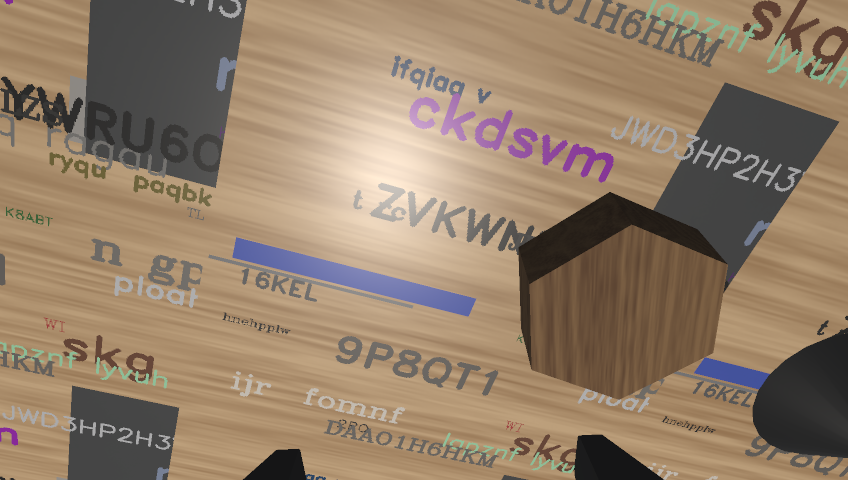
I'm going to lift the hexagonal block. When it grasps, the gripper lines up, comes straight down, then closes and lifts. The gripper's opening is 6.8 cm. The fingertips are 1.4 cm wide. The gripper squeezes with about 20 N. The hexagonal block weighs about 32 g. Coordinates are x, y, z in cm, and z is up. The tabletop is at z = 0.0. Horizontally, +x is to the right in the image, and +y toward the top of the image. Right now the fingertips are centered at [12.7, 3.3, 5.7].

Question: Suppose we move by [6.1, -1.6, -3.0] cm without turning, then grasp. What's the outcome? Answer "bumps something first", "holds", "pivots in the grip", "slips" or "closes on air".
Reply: closes on air
